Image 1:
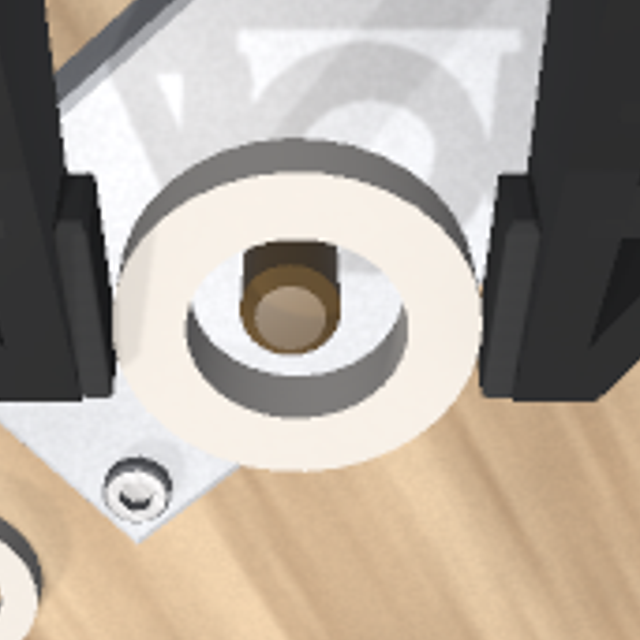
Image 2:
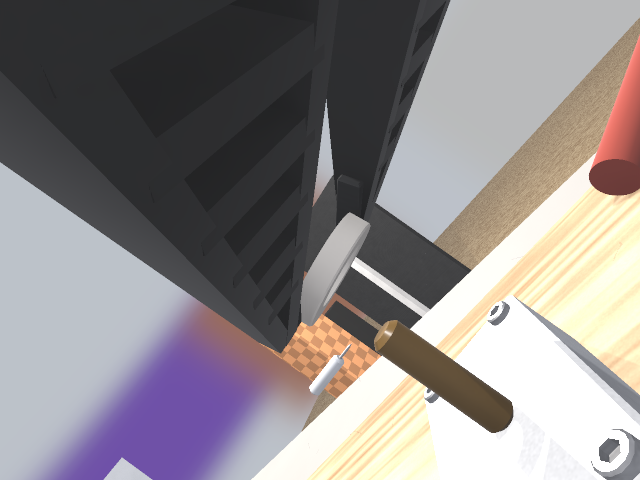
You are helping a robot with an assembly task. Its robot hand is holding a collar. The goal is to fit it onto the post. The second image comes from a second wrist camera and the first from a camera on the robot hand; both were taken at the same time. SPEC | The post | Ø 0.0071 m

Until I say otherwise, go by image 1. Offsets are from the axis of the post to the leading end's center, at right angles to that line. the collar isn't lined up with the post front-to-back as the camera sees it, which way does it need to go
back, away from the camera

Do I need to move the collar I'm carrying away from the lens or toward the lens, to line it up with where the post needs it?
I need to move it away from the lens.

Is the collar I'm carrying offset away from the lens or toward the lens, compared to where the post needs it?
It's offset toward the lens.

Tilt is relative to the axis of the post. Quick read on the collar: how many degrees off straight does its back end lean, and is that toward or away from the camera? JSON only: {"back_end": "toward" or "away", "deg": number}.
{"back_end": "away", "deg": 8.7}

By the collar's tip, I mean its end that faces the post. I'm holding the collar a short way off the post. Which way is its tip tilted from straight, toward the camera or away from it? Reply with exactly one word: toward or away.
toward

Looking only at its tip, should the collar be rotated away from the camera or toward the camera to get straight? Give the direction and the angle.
Away from the camera, 8.7°
